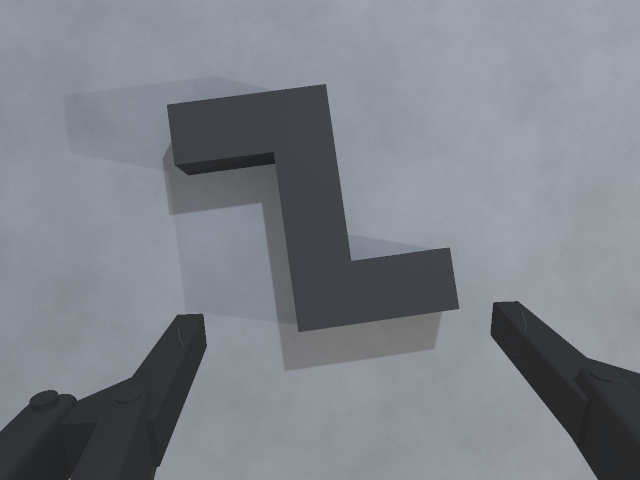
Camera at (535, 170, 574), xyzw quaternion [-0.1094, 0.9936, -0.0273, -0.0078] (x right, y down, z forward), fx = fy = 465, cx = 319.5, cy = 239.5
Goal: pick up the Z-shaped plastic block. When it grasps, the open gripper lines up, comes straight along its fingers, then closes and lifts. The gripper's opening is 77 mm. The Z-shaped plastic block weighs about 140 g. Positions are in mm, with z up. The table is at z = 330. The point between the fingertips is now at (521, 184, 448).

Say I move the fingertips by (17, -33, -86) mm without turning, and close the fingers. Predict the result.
The fingers miss it, and close on air.
